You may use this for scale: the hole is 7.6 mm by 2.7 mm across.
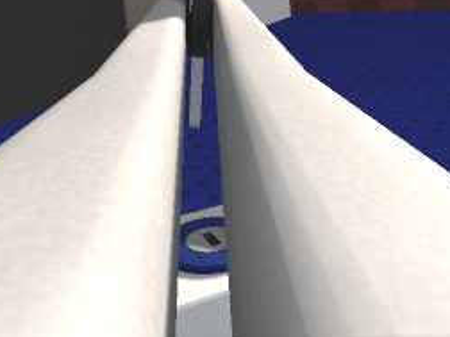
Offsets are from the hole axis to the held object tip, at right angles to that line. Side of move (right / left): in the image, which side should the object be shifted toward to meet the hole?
Right

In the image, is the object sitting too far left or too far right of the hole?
Left

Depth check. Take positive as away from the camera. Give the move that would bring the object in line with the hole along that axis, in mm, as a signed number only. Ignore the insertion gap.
+14.0

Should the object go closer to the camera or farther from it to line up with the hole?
Farther

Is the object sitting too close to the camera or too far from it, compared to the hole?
Too close

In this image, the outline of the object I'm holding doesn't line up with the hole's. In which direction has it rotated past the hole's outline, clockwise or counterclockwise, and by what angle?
Clockwise, 22°.

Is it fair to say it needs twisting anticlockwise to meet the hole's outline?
Yes

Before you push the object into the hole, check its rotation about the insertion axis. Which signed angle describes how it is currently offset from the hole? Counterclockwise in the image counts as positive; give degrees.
-22°

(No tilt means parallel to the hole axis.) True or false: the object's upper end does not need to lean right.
true

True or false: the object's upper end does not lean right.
false

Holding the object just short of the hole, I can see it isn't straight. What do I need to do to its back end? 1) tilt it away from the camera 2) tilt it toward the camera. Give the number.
1

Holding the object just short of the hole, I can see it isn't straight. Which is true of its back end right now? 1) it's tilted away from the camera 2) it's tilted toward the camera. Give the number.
2
